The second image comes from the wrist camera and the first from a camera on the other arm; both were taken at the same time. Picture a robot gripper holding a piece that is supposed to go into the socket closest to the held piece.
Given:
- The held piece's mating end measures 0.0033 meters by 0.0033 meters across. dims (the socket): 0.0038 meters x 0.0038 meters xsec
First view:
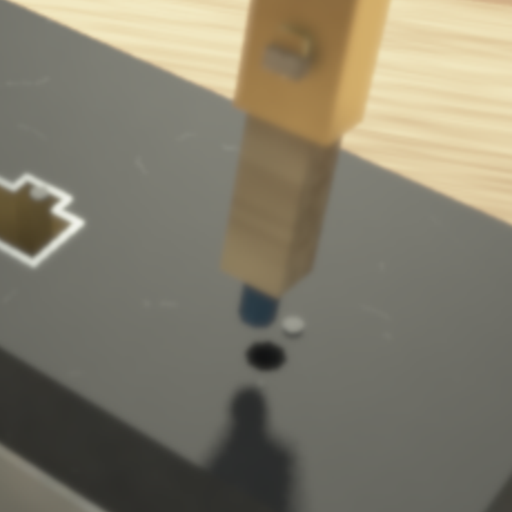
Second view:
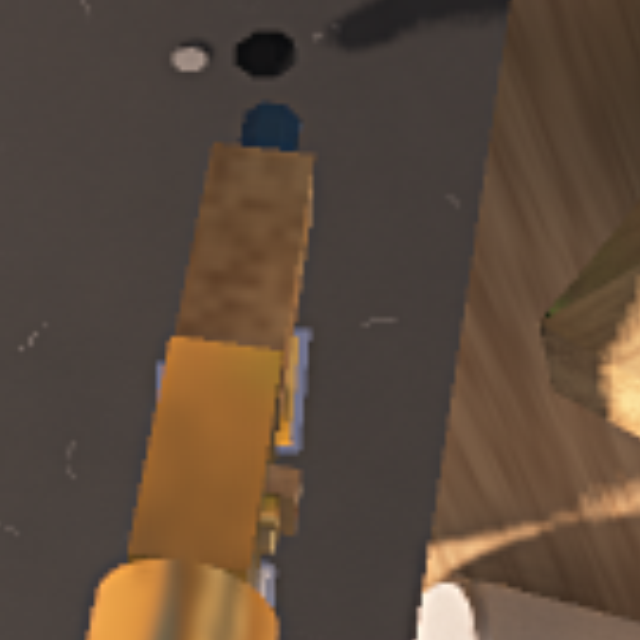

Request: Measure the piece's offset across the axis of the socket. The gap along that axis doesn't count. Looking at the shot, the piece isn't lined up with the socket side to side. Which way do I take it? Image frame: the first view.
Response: Right
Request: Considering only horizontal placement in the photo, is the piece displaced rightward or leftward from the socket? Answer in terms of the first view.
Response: It's displaced leftward.
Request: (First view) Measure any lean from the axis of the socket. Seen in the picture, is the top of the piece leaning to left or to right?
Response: right
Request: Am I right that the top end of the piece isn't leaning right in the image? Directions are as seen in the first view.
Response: No
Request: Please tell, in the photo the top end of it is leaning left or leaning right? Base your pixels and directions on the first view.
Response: right
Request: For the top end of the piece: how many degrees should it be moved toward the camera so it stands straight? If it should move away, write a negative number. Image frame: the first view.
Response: +11°
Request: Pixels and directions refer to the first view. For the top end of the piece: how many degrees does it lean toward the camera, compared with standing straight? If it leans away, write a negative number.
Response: -11°
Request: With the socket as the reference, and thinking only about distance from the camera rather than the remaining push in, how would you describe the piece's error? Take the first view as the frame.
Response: Further from the camera than the target
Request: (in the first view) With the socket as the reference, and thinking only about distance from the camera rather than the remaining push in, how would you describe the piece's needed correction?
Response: Closer to the camera
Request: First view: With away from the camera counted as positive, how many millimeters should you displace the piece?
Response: -0.6 mm
